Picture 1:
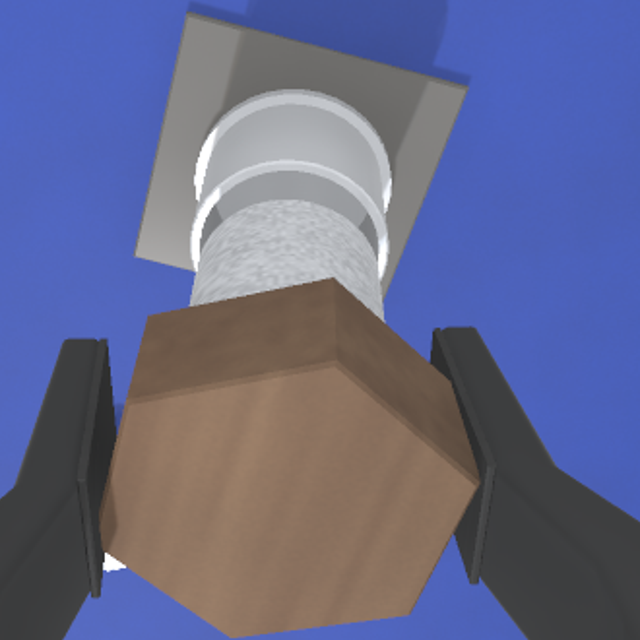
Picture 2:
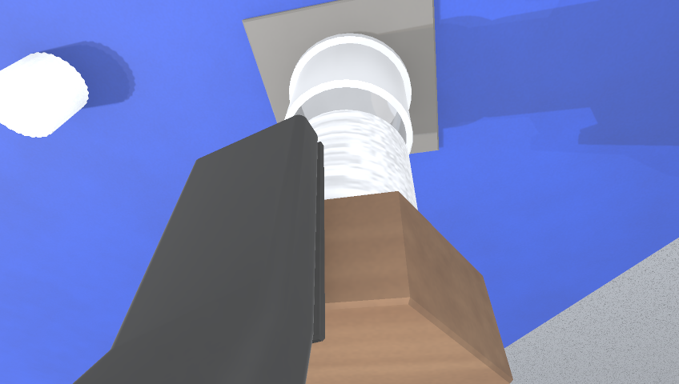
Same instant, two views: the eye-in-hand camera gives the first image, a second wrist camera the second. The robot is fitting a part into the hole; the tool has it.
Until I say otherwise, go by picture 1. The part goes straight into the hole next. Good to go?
Yes. It's lined up and straight, so guide it straight in.
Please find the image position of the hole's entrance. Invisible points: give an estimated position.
(288, 251)
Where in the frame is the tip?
(287, 276)
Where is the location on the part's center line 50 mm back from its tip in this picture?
(278, 484)
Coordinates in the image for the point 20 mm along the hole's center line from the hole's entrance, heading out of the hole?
(284, 314)
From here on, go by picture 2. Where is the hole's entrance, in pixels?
(346, 142)
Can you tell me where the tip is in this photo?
(347, 161)
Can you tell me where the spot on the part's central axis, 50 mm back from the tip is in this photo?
(337, 351)
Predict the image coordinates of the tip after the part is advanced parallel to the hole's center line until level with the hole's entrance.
(348, 142)
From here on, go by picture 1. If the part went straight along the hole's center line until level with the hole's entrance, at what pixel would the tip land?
(288, 249)
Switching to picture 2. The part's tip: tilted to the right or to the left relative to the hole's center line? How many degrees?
0°
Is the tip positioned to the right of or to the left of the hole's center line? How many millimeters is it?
0 mm
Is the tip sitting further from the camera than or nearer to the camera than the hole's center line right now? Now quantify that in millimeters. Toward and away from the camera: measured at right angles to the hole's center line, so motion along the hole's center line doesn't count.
0 mm
